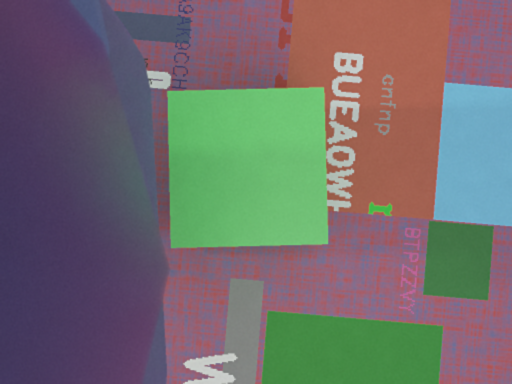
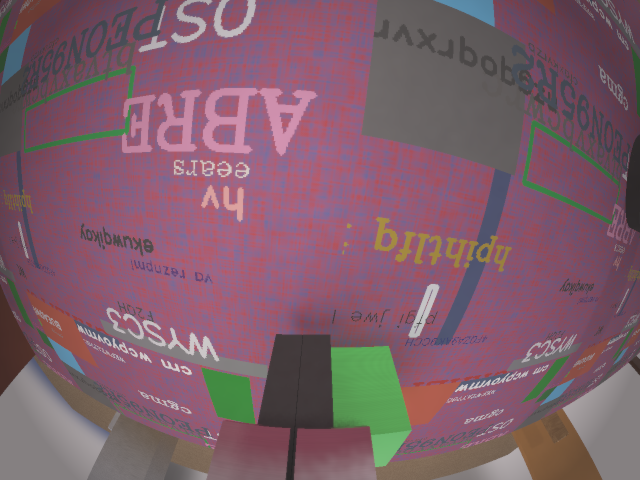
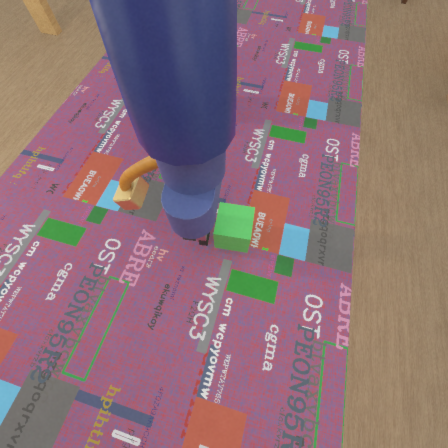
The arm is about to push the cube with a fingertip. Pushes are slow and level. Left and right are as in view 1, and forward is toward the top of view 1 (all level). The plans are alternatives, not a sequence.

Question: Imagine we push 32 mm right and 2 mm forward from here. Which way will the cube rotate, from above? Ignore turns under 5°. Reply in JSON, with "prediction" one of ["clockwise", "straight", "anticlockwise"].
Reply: {"prediction": "anticlockwise"}

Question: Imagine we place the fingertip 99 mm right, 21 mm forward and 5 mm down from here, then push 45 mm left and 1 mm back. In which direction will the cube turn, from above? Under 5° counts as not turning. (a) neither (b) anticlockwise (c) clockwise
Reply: a

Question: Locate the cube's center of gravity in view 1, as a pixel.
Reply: (248, 171)

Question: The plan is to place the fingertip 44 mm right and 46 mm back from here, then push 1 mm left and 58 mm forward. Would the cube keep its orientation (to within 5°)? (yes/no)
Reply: yes

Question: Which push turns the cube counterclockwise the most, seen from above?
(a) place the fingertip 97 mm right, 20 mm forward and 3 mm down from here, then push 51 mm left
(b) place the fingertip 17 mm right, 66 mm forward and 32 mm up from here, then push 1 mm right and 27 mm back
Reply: (b)

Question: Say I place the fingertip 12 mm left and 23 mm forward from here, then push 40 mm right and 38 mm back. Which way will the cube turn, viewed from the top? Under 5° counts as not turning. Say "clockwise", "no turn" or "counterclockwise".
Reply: counterclockwise

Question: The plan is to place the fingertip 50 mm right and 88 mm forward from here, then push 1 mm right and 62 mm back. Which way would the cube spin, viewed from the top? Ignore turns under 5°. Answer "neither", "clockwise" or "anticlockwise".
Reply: clockwise

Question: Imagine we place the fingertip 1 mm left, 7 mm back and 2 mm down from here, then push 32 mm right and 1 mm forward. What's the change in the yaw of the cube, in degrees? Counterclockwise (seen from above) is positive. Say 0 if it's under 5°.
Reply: 16
